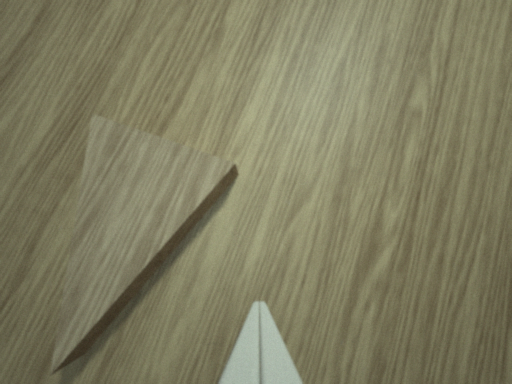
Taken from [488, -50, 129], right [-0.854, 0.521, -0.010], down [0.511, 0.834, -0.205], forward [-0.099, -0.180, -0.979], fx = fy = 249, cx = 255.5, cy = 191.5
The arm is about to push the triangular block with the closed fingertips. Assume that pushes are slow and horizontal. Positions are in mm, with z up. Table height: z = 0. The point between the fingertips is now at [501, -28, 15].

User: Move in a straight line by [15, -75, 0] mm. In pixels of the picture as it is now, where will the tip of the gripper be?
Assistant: [150, 177]

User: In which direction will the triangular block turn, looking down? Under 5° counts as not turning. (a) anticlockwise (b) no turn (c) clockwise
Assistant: a
